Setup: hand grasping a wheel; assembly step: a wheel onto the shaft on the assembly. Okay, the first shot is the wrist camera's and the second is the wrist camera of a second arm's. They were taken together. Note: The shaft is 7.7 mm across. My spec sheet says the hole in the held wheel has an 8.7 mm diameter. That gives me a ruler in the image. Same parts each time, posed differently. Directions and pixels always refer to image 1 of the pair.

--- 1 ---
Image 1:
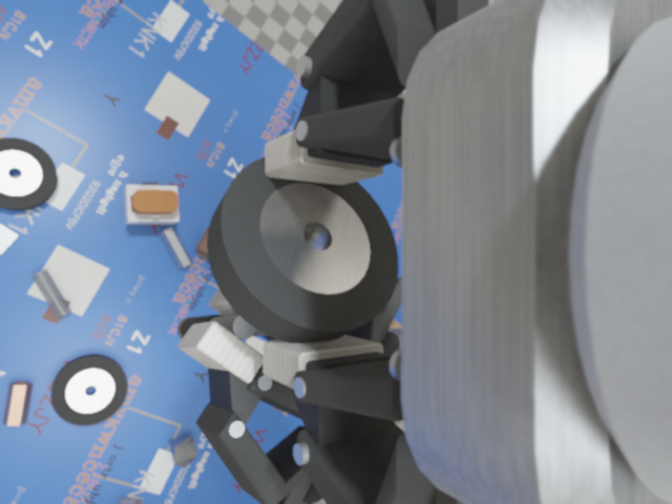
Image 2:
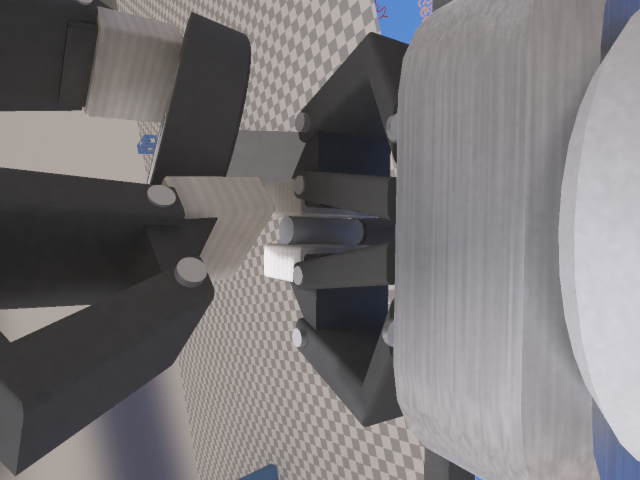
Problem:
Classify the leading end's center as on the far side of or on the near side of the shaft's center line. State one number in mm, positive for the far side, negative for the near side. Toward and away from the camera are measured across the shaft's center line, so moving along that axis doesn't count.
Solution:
12

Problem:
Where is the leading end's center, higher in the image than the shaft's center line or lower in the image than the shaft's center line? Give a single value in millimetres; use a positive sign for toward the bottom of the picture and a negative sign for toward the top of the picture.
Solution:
-18

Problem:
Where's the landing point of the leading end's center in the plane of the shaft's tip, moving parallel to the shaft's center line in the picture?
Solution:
(270, 264)

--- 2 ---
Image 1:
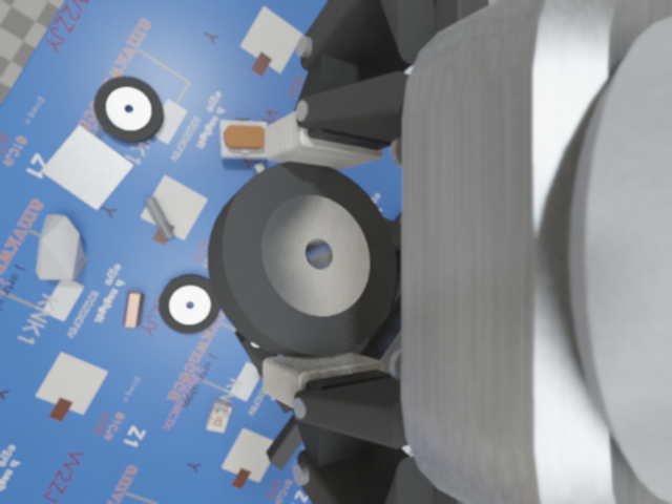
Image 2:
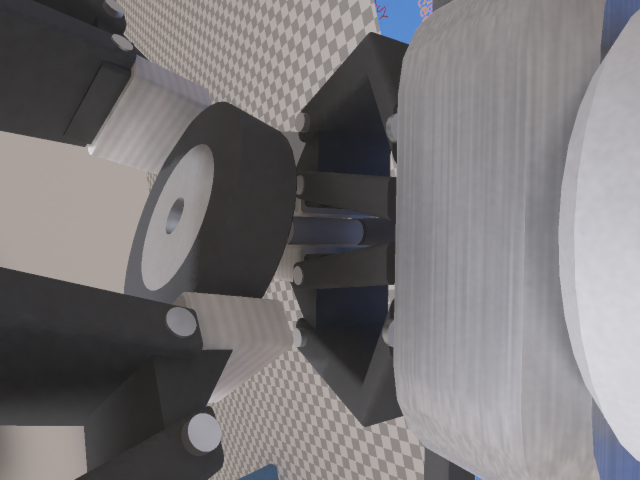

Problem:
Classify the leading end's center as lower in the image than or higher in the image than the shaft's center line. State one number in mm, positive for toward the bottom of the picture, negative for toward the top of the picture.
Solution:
5

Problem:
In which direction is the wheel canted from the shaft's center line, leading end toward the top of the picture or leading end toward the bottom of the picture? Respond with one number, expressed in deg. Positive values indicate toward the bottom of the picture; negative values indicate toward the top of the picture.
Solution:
12

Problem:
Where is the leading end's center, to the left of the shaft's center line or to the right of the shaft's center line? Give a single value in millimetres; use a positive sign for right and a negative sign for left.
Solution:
3

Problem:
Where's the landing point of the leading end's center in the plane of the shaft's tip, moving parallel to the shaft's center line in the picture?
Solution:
(281, 263)

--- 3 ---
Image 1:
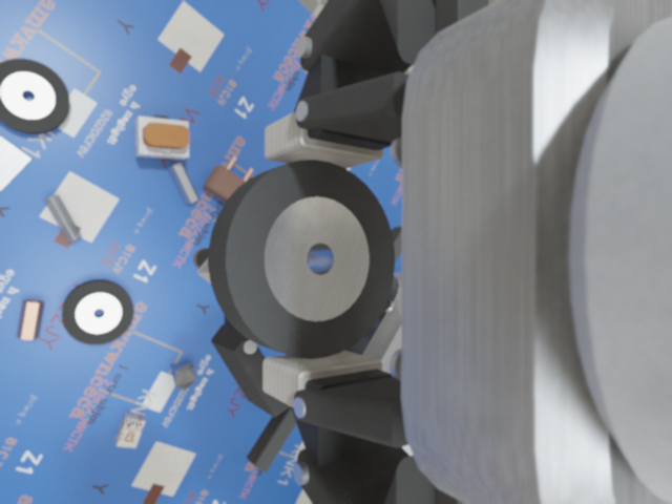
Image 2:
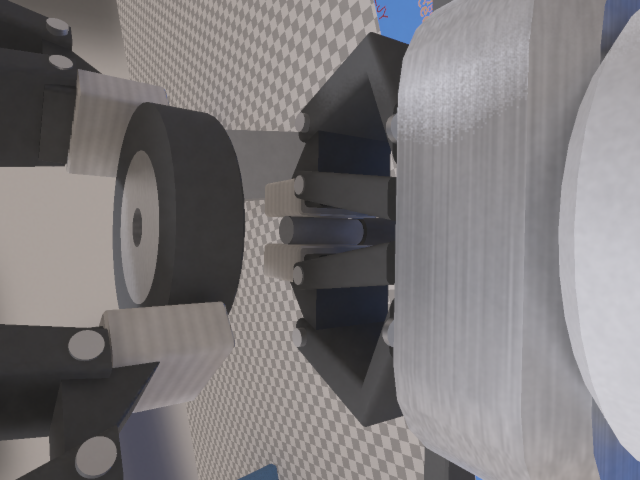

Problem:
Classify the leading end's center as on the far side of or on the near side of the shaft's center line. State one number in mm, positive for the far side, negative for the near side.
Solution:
0

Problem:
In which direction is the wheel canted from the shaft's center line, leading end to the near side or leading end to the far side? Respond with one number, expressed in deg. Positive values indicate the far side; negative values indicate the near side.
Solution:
0

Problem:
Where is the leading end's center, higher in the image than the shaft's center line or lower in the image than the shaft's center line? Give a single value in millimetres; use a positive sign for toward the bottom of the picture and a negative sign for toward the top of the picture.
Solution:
0

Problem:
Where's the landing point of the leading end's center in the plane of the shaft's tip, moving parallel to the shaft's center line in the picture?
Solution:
(260, 259)
